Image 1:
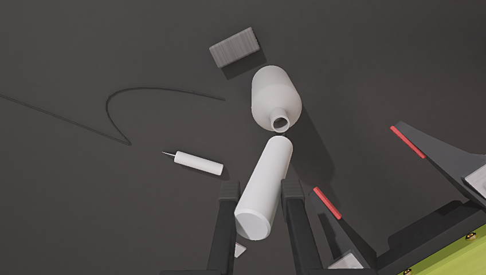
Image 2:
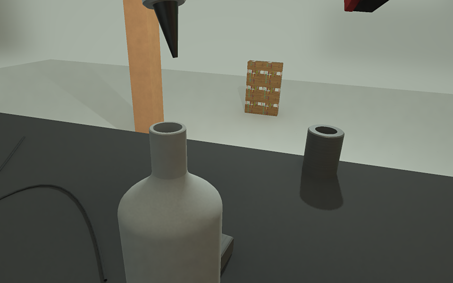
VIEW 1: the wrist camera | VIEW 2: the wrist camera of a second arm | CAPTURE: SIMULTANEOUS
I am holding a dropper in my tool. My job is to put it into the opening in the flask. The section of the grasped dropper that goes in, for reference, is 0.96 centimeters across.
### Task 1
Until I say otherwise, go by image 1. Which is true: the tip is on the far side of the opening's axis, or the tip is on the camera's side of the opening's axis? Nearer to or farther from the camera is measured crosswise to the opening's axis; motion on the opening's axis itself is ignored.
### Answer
camera's side

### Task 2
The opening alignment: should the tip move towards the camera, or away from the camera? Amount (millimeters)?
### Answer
4.6 mm away

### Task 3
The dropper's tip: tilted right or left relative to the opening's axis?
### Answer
right

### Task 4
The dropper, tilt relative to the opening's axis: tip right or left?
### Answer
right

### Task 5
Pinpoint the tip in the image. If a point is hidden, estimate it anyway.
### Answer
(284, 133)

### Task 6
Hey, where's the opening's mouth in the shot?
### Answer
(280, 124)

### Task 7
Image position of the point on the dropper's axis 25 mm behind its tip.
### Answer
(278, 151)

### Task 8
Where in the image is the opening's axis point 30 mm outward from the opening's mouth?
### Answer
(284, 141)

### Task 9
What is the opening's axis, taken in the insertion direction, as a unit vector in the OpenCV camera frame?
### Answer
[0.04, -0.44, 0.90]

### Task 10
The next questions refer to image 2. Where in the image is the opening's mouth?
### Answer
(167, 127)

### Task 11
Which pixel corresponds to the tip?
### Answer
(175, 57)

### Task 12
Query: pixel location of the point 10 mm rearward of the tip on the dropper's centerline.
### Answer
(170, 30)

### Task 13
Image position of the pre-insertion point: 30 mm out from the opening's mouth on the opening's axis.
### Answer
(164, 51)

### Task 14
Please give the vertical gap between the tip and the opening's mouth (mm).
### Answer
27.6

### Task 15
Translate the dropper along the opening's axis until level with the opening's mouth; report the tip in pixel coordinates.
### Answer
(177, 124)

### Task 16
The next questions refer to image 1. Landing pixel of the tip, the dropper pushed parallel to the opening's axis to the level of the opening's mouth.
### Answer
(280, 118)

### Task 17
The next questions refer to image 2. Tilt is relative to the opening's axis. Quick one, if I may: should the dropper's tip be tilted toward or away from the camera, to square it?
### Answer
Away

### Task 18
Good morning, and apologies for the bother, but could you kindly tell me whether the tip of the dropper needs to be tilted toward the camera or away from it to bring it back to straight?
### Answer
Away

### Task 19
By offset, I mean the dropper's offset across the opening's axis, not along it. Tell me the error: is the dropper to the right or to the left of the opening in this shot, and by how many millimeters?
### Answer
To the right, 4.1 millimeters

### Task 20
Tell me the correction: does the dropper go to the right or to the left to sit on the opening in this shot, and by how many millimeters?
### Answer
To the left, 4.1 millimeters
